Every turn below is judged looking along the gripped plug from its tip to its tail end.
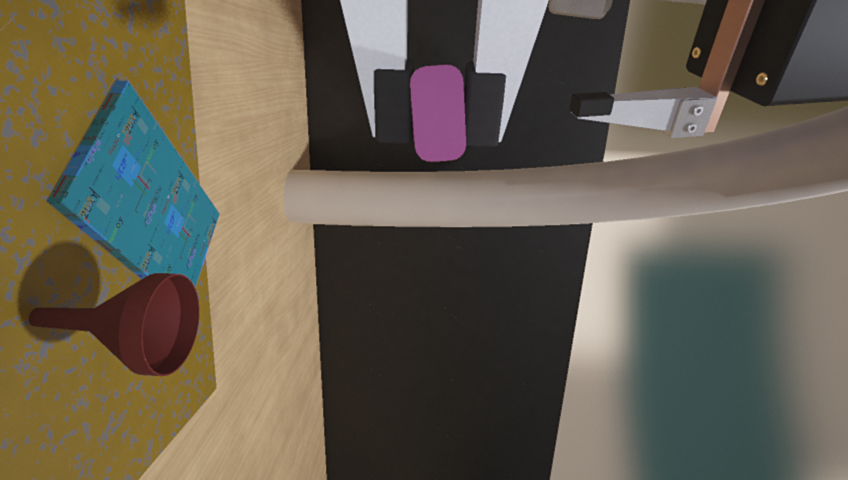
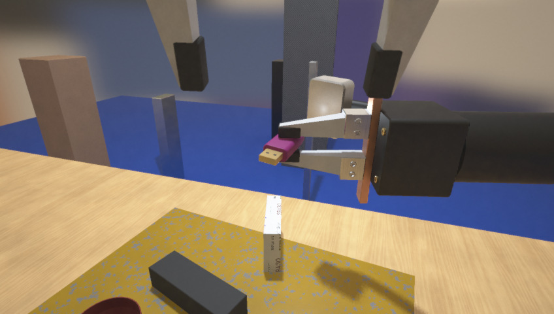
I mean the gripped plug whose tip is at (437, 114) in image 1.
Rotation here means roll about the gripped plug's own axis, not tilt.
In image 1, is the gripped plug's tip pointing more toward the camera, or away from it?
away
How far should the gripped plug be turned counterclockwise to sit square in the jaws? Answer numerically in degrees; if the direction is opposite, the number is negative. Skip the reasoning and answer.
+6.1
